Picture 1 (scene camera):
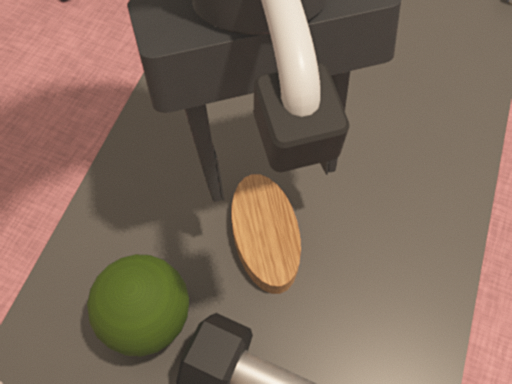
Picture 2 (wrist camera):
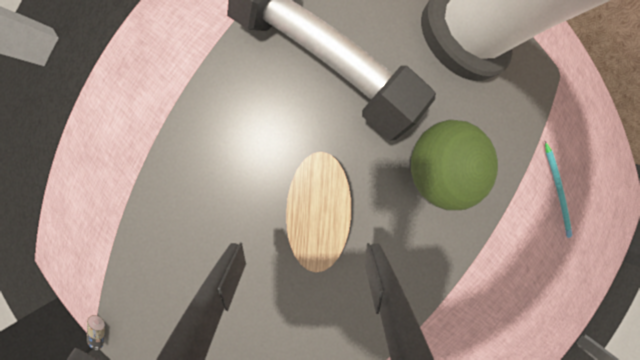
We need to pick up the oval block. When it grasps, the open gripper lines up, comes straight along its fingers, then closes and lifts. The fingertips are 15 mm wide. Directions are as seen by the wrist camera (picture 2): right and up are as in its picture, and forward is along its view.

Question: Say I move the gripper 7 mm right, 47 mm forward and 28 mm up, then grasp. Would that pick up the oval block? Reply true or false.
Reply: true

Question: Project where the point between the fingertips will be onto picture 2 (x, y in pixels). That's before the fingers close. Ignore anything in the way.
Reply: (317, 198)
